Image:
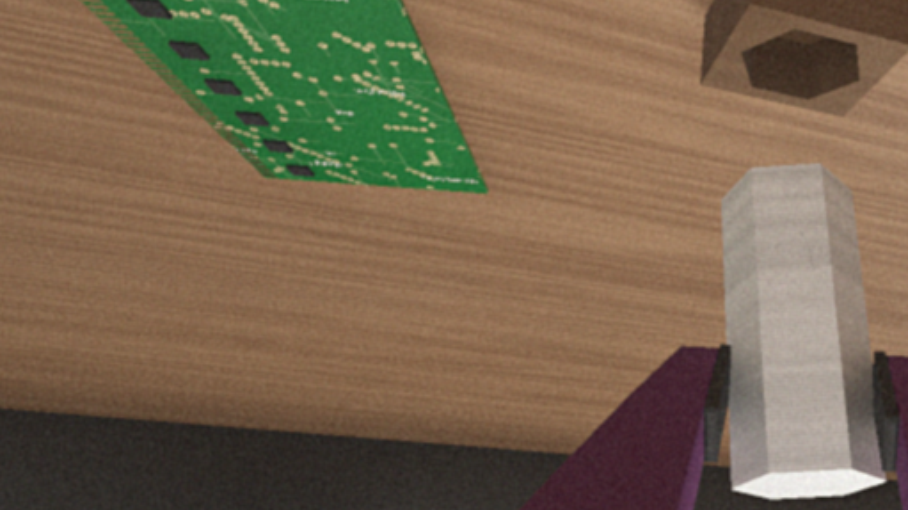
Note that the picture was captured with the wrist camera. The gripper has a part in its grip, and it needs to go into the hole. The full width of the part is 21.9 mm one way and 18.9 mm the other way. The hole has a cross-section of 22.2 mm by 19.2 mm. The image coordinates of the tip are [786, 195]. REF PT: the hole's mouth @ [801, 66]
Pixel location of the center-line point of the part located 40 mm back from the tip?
[804, 433]
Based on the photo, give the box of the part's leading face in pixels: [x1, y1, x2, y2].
[724, 163, 848, 223]
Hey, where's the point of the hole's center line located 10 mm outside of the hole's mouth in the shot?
[801, 118]
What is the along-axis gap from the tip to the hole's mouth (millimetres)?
22 mm
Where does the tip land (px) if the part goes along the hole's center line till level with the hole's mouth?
[788, 81]
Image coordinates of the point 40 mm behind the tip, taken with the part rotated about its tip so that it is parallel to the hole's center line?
[781, 438]
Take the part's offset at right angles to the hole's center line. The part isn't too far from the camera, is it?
Yes, it is.
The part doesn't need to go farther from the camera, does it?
No, it doesn't.
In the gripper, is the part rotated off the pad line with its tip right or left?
Left
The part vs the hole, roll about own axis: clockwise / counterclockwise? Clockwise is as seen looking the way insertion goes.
Counterclockwise
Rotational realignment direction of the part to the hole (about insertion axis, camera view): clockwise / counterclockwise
clockwise
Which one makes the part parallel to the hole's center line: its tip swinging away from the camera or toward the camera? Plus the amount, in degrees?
Toward, 6 deg
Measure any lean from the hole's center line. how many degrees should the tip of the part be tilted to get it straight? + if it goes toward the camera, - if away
+6°
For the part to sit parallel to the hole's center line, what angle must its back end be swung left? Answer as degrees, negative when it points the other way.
5
